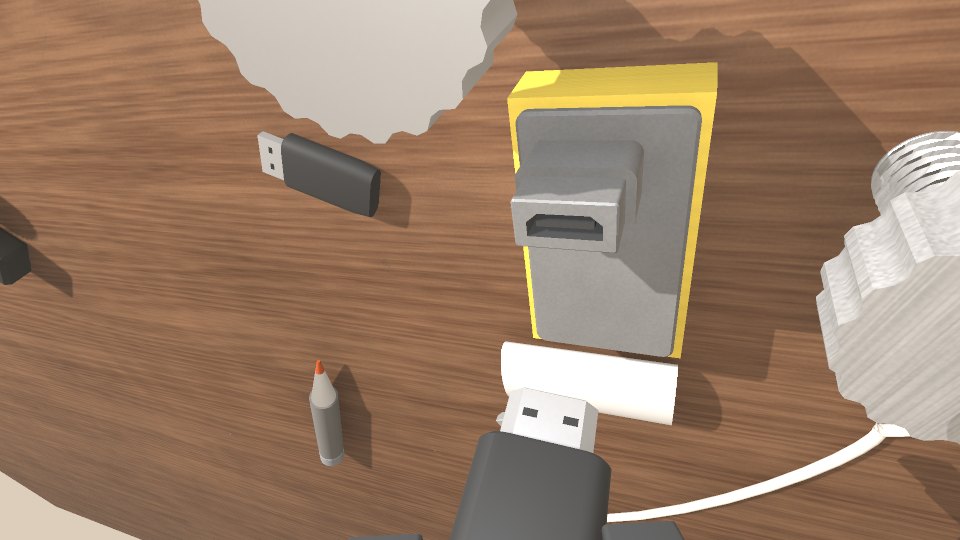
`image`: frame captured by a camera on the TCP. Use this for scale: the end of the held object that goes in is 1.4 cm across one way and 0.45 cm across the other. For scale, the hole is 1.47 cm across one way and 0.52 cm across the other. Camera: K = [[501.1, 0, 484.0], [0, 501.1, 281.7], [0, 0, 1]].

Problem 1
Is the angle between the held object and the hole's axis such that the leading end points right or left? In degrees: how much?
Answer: 5° left
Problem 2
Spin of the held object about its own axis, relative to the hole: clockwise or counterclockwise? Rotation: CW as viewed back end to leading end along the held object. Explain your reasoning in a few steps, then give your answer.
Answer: Across its leading end, its midline runs from (510, 391) to (598, 410)
Matched to the hole, that would run from (511, 395) to (598, 406)
So it's rolled about 9° clockwise
Final answer: Clockwise
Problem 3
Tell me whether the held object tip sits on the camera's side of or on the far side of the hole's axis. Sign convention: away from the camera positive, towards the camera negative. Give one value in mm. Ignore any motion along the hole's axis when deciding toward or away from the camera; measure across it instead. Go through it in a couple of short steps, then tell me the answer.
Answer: Leading end at (553, 400), hole at (563, 227)
Gap along the axis ≈ 29.5 mm
Pushed straight in, it lands at (587, 287)
Its miss has a component of 49.9 px away from the camera
Scale that way ≈ 4.12 px/mm
Offset = 49.9 / 4.12 = 12.1 mm
Final answer: 12.1
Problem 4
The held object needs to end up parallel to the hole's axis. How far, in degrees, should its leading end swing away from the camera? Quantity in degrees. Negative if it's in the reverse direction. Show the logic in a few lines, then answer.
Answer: If it were straight, the held object would be seen about 53° from end-on
It's seen about 58° from end-on
Its back end leans 58 - 53 = 5° away from the camera, so its leading end points towards the camera
Final answer: 5
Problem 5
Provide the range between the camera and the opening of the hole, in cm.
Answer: 9.6 cm
